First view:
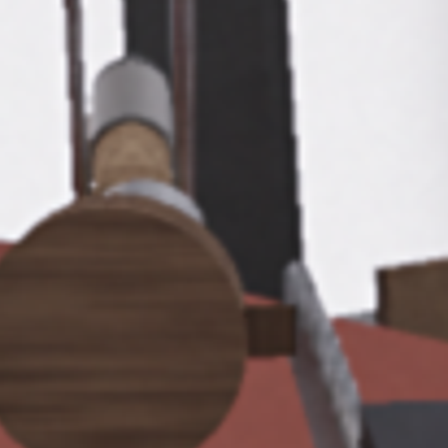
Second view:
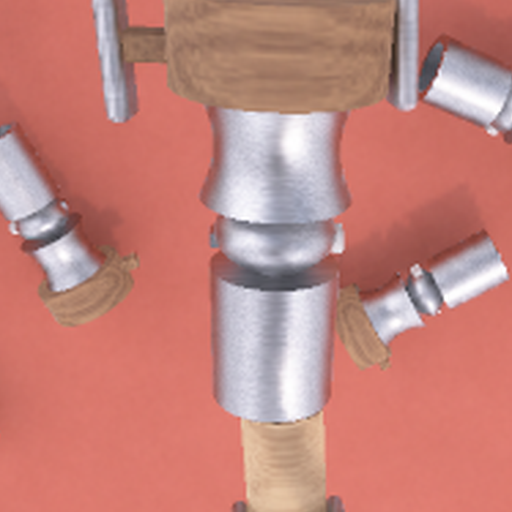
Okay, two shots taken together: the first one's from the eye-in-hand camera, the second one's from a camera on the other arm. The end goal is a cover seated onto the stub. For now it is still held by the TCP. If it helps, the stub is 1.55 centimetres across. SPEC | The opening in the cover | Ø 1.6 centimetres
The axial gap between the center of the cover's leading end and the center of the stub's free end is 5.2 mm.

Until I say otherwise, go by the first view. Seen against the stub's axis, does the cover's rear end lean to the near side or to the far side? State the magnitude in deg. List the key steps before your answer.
If it were straight, the cover would be seen about 21° from end-on
It's seen about 11° from end-on
Its rear end leans 21 - 11 = 10° to the near side, so its leading end points to the far side
Final answer: 10° to the near side
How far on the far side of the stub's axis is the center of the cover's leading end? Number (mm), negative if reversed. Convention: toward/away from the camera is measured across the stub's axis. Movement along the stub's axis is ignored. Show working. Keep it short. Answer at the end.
The first view: leading end at [143, 245], stub at [134, 260]
The second view: leading end at [272, 391], stub at [281, 408]
Let g be the gap along the axis, d the offset away from the first view's camera, and s the offset to the right in the first view
s ≈ 1.6 mm
In the first view it looks -2.4 mm out along the axis: 0.36 g + 0.93 d - 0.01 s = -2.4
In the second view it looks 3.1 mm out along the axis: 0.93 g + 0.37 d = 3.1
Solving: g = 5.1 mm, d = -4.6 mm
Final answer: -4.6
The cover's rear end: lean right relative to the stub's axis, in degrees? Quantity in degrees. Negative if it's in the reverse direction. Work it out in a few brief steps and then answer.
Leading end at [143, 245]
50 mm back along its center line: [119, 315]
If it were straight, that would be at [149, 383]
The difference has a component of 27.8 px left
At about 7.9 px/mm, that's 27.8 / 7.9 = 3.5 mm
Its rear end leans asin(3.5 / 50) = 4° that way, so its leading end points right
Final answer: -4
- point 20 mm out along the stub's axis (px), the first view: [135, 307]
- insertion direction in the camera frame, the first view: [-0.04, -0.28, 0.96]
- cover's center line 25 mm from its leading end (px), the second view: [274, 261]
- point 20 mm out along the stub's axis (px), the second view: [275, 304]
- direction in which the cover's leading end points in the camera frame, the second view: [-0.05, 0.83, 0.56]
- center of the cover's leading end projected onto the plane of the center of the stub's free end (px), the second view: [273, 417]
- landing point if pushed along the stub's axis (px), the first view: [142, 234]
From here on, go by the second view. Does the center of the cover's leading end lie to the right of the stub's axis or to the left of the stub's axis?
left
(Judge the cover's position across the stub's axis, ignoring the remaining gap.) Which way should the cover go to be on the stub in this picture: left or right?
right
